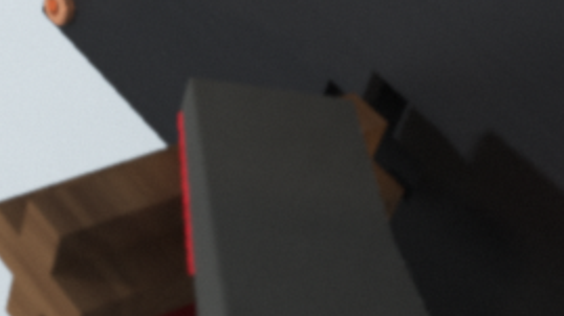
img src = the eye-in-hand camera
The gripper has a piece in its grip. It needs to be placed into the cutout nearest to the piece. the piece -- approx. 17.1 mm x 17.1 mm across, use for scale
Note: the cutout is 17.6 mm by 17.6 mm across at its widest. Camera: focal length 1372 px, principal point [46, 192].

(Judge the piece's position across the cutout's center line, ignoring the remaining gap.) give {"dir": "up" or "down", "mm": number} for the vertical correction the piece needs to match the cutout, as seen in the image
{"dir": "up", "mm": 1.7}
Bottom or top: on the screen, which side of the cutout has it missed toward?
bottom
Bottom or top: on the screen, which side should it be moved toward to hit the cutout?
top
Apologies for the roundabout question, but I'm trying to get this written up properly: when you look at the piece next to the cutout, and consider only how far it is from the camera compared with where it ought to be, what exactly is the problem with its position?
It's too close to the camera
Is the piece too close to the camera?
Yes.
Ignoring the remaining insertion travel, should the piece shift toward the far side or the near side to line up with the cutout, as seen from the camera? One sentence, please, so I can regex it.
It should shift toward the far side.
